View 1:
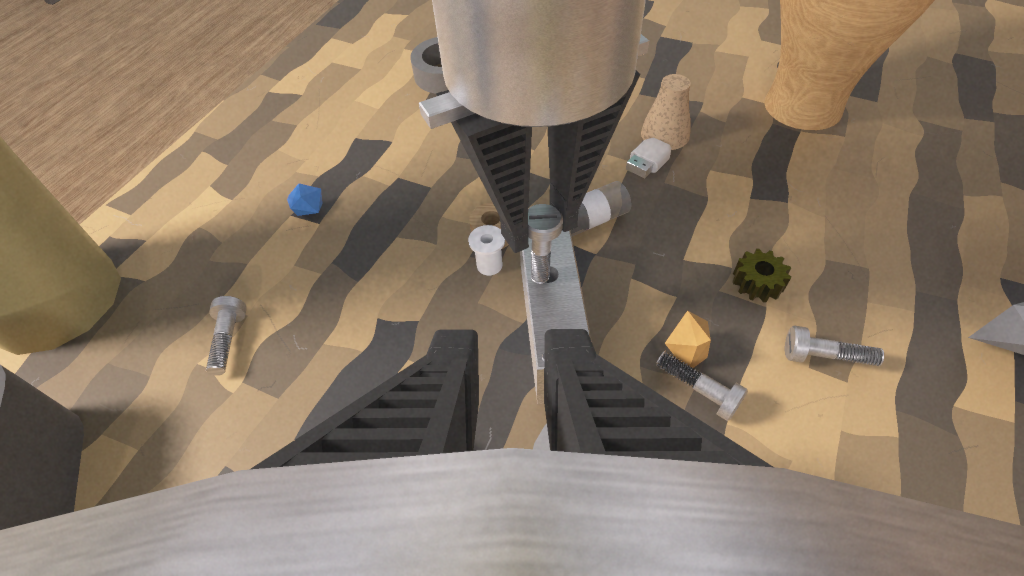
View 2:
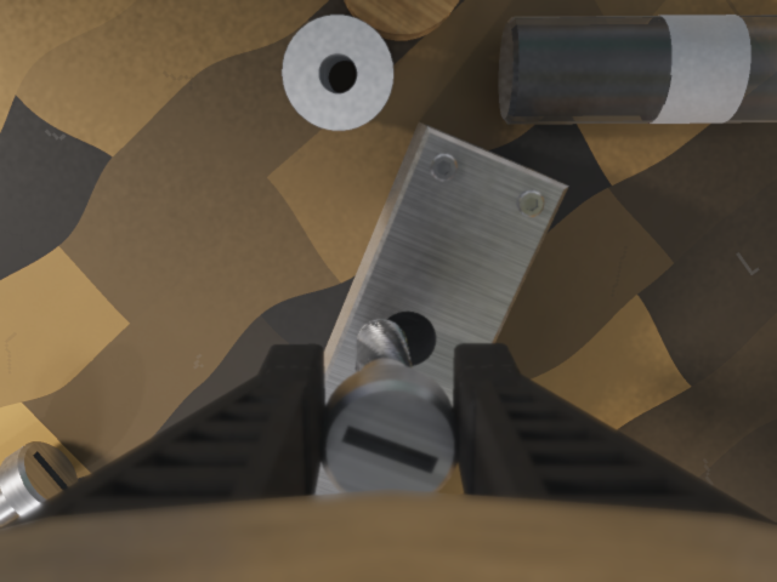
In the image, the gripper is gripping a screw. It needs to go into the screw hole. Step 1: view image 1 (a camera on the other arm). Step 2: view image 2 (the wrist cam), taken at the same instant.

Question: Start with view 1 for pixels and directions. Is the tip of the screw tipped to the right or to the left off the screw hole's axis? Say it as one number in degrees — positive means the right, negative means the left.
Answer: -2
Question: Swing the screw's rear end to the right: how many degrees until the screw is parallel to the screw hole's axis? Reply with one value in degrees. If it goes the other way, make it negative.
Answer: -2
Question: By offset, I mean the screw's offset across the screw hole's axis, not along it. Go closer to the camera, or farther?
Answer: Farther.
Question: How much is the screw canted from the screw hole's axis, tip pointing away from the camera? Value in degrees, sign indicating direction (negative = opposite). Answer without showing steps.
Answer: -1
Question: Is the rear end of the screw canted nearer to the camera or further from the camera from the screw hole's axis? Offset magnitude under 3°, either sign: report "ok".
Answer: ok
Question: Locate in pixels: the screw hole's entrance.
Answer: [548, 274]
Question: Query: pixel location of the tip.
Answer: [540, 276]
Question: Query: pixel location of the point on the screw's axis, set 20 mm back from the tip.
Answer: [541, 251]
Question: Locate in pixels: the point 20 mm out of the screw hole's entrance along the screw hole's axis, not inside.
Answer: [548, 249]
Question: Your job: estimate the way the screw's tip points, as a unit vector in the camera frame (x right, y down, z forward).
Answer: [0.01, 0.61, 0.79]
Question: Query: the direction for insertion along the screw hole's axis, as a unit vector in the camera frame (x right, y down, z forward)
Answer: [0.04, 0.60, 0.80]
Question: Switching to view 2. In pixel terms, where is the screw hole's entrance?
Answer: [407, 339]
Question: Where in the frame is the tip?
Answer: [381, 342]
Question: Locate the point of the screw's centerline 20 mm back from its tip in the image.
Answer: [384, 381]
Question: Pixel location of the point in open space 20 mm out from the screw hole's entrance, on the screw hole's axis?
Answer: [410, 376]
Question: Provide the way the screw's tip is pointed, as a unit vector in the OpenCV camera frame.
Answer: [-0.04, -0.25, 0.97]
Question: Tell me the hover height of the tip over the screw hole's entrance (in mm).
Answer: 1 mm
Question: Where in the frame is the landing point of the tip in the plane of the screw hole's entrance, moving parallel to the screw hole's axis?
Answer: [381, 340]
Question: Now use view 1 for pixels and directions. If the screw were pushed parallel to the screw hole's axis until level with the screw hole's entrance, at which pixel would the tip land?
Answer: [540, 278]
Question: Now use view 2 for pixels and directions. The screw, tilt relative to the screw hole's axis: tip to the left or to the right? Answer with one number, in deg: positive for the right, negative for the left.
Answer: -2
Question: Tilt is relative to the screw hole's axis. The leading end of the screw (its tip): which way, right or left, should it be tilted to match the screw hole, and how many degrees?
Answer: Right, 2°
